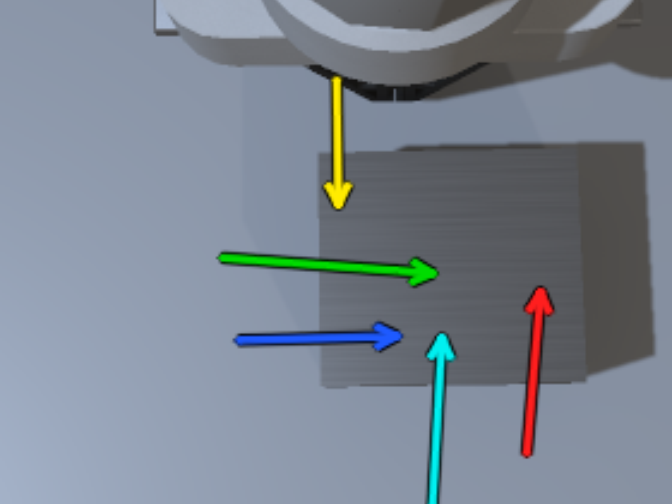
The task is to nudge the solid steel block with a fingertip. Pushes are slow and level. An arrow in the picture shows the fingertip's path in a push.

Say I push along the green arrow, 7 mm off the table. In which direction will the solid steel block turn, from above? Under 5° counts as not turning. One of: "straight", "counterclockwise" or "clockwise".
straight
